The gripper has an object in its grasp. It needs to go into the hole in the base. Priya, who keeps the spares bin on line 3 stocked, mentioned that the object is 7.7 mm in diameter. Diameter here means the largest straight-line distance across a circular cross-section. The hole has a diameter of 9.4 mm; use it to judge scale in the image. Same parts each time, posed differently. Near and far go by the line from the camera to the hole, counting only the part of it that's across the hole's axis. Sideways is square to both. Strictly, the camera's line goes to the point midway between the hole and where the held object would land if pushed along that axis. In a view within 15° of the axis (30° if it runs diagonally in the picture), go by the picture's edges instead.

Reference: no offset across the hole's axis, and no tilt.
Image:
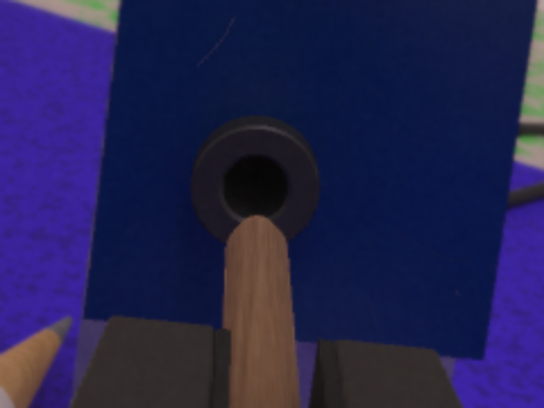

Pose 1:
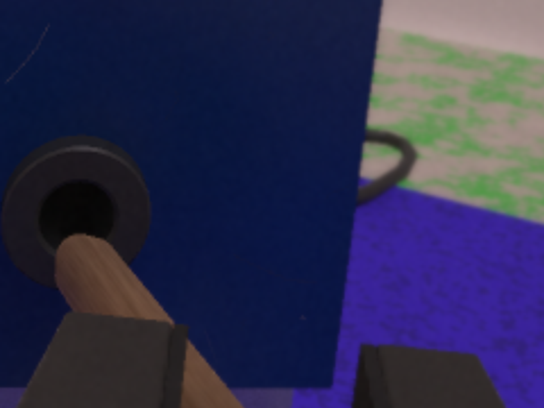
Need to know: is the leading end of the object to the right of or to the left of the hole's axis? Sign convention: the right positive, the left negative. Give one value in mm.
-0.5
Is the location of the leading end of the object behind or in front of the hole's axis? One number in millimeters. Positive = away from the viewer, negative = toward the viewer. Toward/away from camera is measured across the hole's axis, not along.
4.2
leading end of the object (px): (76, 255)
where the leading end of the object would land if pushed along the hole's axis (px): (76, 252)

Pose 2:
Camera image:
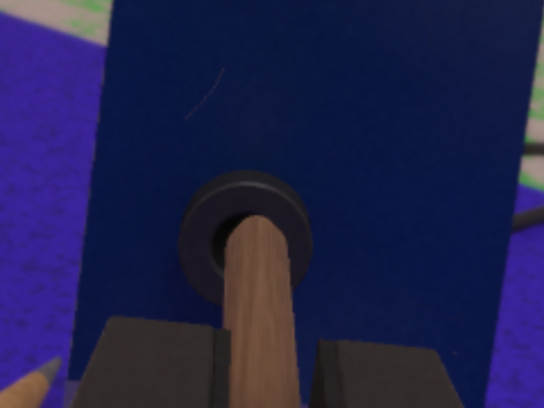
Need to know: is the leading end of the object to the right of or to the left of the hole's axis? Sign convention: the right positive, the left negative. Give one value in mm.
1.5
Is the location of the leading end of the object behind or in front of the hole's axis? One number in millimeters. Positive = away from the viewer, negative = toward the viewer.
-5.9
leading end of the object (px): (256, 235)
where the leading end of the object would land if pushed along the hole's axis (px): (255, 206)

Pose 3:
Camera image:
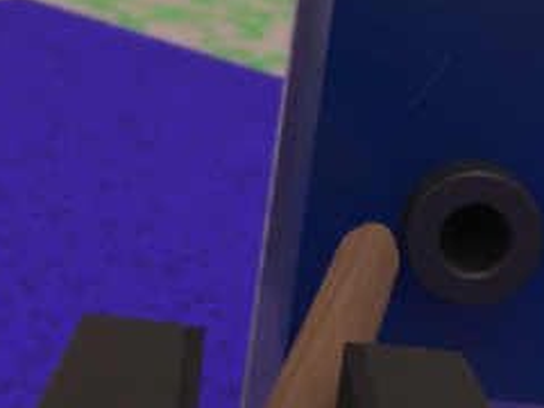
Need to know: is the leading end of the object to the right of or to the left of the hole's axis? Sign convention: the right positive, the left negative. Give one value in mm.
-12.4
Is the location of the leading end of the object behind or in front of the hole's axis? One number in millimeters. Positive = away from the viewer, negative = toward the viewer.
-6.5
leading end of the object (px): (374, 242)
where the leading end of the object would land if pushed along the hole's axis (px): (370, 230)

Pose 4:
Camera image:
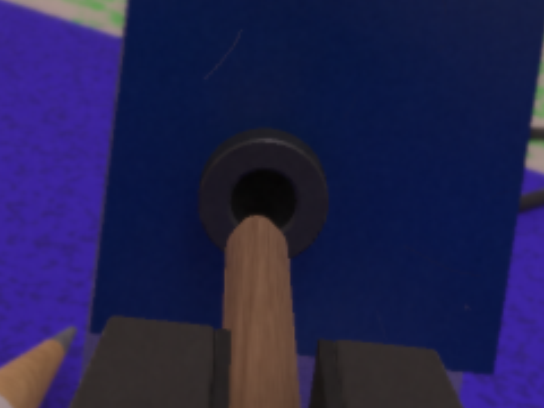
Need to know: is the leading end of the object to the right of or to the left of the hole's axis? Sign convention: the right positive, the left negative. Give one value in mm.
-1.1
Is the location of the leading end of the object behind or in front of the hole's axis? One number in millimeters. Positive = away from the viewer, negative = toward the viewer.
-1.4
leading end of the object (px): (256, 235)
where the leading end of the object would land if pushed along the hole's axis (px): (255, 194)

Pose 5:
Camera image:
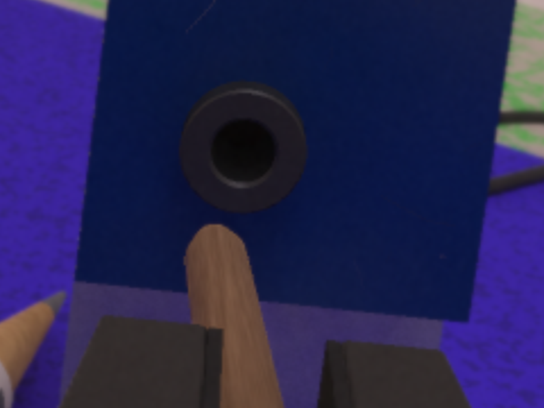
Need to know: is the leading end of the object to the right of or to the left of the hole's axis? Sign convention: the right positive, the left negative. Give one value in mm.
-3.5
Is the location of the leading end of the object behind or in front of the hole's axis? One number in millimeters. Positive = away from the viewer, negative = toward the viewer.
5.4
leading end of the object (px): (213, 244)
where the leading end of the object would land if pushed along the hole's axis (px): (217, 188)

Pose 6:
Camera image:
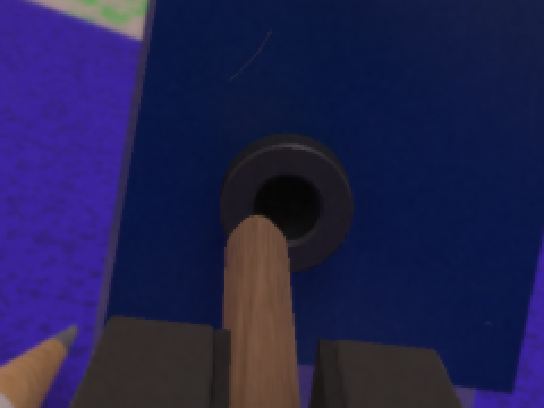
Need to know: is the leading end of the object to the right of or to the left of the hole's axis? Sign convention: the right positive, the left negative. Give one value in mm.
-4.2
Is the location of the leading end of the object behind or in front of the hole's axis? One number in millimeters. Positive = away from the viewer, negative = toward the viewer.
-1.1
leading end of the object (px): (256, 235)
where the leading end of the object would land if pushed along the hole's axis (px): (255, 204)

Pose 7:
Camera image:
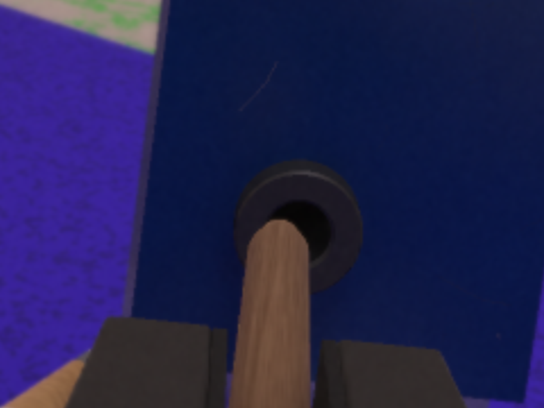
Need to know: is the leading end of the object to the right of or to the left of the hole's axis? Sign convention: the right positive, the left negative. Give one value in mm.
-2.7
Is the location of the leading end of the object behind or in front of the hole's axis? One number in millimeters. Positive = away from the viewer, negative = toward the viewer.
-6.2
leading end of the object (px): (279, 239)
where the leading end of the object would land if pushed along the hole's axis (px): (276, 194)
